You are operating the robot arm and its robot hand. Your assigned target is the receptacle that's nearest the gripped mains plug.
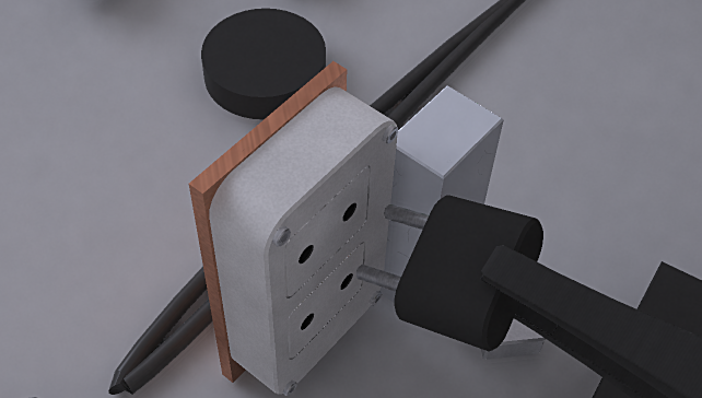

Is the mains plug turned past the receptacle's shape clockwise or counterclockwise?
counterclockwise
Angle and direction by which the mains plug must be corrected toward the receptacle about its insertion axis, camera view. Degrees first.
21.3° clockwise
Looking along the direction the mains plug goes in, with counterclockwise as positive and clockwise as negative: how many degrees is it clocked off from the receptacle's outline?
21.3°
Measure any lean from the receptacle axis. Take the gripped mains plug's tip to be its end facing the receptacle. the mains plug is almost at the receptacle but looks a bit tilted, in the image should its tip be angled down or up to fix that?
its tip should be angled up.
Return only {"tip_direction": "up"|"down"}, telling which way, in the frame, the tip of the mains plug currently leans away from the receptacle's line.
{"tip_direction": "down"}
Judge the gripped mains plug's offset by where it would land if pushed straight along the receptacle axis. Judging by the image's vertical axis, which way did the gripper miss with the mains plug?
Up
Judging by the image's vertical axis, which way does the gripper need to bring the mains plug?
Down
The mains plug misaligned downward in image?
No
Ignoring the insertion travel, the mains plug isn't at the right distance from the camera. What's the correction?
Bring it closer to the camera.
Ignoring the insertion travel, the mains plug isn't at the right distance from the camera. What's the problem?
It's too far from the camera.
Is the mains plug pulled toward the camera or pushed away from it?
pushed
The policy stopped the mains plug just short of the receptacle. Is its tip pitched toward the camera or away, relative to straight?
Its tip is pitched away from the camera.
